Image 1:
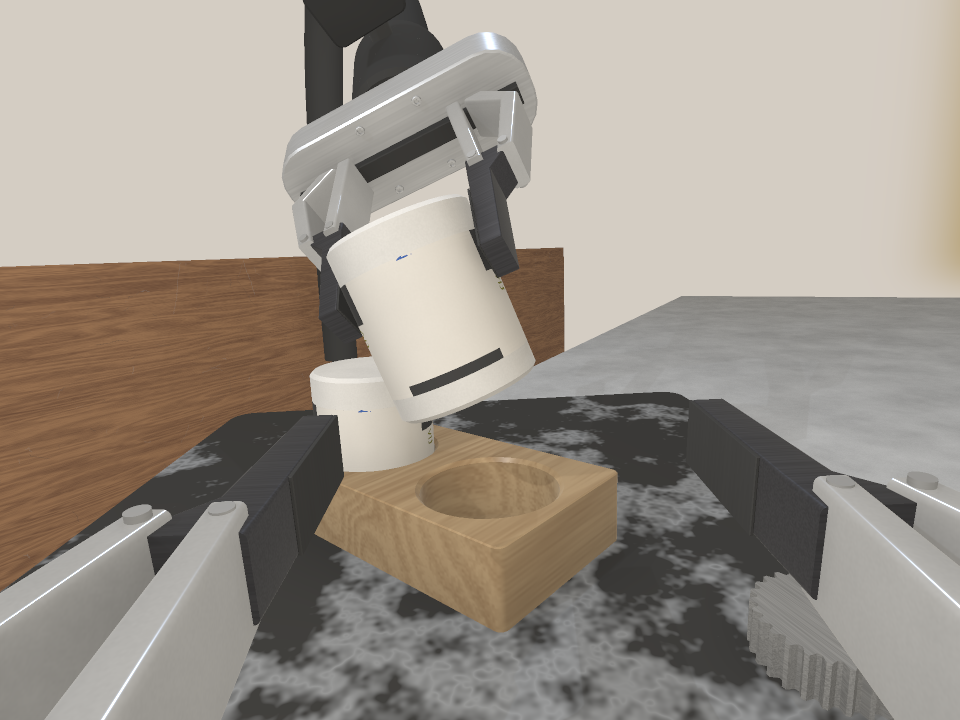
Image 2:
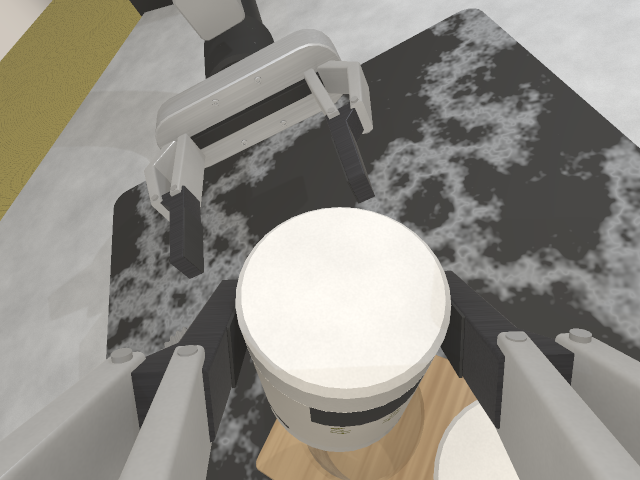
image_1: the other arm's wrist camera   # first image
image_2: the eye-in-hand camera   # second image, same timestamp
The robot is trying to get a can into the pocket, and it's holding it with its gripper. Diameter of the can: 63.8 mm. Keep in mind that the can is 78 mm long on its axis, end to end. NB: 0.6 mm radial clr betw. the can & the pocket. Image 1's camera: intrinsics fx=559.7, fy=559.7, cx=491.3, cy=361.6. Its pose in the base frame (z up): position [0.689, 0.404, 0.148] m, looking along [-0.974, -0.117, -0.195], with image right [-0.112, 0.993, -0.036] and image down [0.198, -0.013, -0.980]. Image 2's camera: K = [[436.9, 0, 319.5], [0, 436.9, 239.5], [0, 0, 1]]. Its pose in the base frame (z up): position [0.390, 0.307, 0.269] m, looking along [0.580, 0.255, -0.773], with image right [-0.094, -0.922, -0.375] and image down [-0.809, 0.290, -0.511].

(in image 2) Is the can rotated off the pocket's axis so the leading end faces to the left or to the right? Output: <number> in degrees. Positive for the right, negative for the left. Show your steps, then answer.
Leading end at (337, 373)
50 mm back along its center line: (340, 326)
If it were straight, that would be at (288, 334)
The difference has a component of 48.4 px to the right
At about 2.67 px/mm, that's 48.4 / 2.67 = 18.1 mm
Its tail end leans asin(18.1 / 50) = 21° that way, so its leading end points to the left
Answer: -21

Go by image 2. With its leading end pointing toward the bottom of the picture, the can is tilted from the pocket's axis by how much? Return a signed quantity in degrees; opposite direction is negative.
2

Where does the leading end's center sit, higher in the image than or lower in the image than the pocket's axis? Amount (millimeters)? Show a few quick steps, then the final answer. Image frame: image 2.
Leading end at (337, 373), pocket at (357, 410)
Gap along the axis ≈ 45.4 mm
Pushed straight in, it lands at (367, 397)
Its miss has a component of 12.1 px toward the top of the picture
Scale that way ≈ 2.01 px/mm
Offset = 12.1 / 2.01 = 6.0 mm
Answer: higher, 6.0 mm
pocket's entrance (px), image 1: (489, 484)
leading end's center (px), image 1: (470, 392)
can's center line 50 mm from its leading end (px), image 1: (423, 286)
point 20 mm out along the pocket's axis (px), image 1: (488, 442)
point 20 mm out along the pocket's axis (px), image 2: (344, 402)
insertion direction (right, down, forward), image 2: [0.37, 0.51, 0.77]
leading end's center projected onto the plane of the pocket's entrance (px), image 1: (474, 488)

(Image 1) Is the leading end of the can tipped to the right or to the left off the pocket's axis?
right

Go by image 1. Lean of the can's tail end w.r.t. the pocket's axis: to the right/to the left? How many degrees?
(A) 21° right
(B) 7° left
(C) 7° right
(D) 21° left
D
